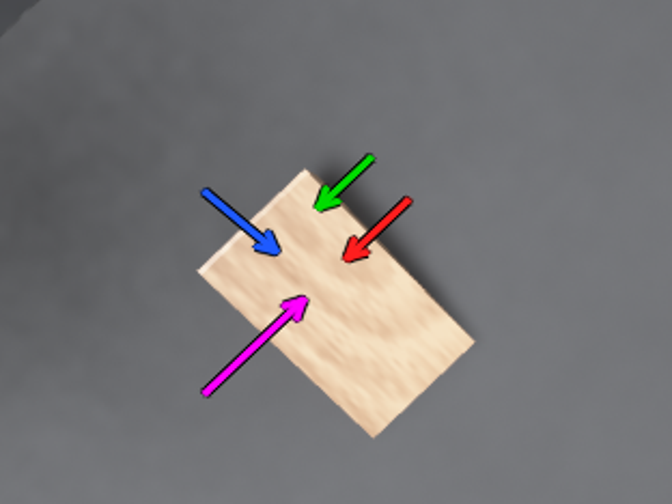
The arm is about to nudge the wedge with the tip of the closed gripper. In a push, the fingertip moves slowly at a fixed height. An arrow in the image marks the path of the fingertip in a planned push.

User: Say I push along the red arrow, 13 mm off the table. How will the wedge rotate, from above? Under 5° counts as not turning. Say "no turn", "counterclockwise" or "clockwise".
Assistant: no turn
